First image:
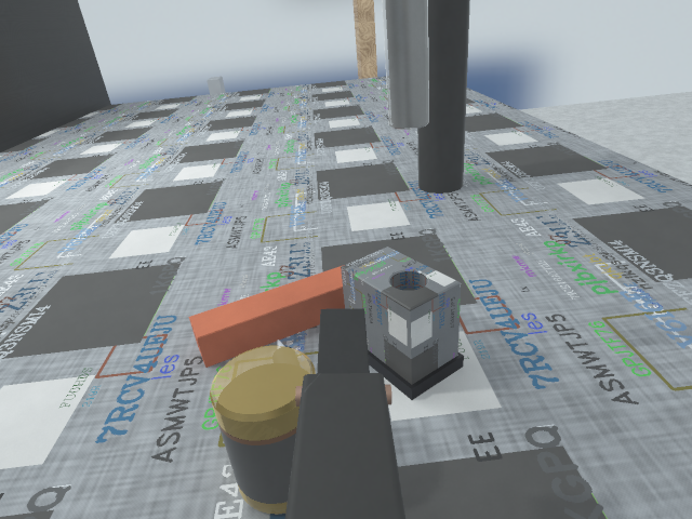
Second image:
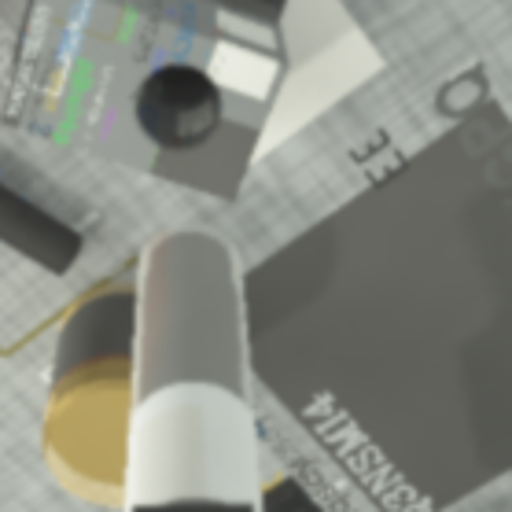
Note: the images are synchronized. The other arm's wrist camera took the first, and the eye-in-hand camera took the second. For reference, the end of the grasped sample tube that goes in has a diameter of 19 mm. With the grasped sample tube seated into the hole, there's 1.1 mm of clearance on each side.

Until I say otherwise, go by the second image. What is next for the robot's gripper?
Shift the grasped sample tube 2 mm left. Then slide it straight in.
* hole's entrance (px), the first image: [408, 279]
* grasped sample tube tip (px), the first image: [409, 124]
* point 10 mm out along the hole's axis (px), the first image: [408, 264]
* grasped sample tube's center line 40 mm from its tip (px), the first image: [405, 30]
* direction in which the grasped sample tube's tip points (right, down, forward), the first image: [0.10, 0.86, 0.50]
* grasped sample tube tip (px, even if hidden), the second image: [190, 266]
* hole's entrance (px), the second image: [179, 108]
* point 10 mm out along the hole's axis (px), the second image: [179, 122]
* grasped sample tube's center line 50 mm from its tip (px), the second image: [192, 422]
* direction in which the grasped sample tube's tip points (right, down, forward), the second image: [-0.02, -0.58, 0.81]
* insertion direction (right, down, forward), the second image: [-0.01, -0.56, 0.83]
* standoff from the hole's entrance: 86 mm
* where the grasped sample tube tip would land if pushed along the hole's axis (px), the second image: [187, 106]
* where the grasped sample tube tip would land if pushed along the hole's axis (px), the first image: [412, 280]
